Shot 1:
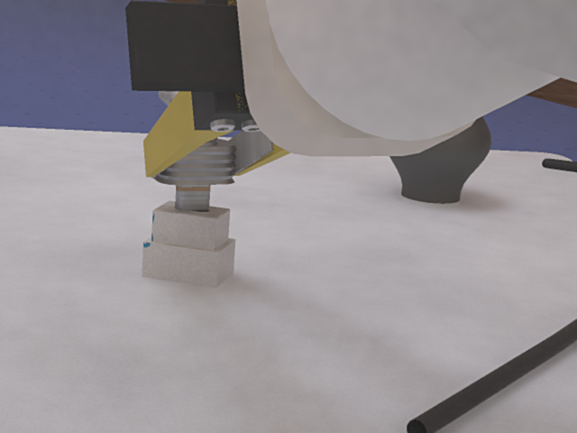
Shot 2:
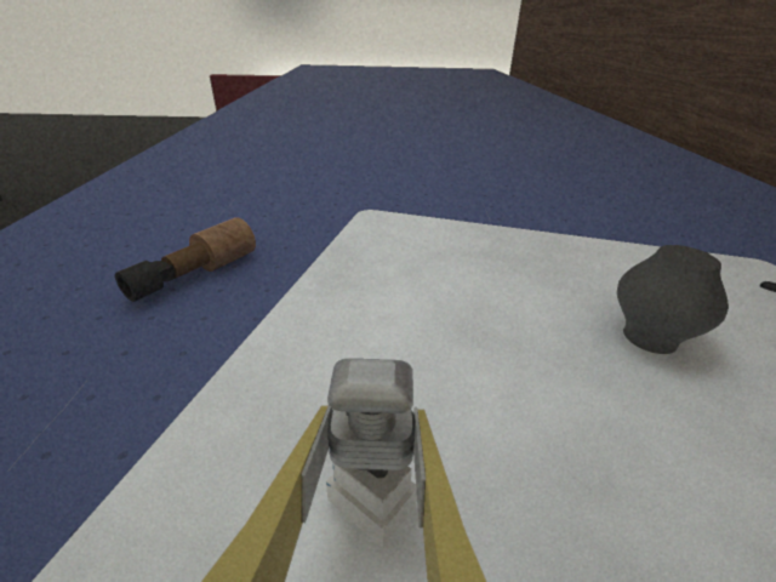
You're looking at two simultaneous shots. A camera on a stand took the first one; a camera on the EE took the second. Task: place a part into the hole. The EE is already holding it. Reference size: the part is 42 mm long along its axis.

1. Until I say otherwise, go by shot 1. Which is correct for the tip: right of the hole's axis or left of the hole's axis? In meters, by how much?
0.0000 m

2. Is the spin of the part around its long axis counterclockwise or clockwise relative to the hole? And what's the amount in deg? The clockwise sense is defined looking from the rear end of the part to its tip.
Counterclockwise, 37°

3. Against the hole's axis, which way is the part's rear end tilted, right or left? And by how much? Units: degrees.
0°
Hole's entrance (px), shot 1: (192, 208)
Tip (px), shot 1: (192, 208)
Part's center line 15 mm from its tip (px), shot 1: (194, 164)
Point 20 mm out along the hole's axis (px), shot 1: (195, 149)
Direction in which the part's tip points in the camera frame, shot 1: [-0.08, 0.97, 0.24]
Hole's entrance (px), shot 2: (372, 464)
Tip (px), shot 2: (371, 464)
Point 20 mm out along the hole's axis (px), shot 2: (372, 425)
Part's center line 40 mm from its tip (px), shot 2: (371, 377)
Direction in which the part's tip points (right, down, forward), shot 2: [-0.02, 0.83, 0.55]
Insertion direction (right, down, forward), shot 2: [-0.02, 0.83, 0.55]
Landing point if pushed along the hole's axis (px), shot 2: (371, 464)
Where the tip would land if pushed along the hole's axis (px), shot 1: (192, 208)
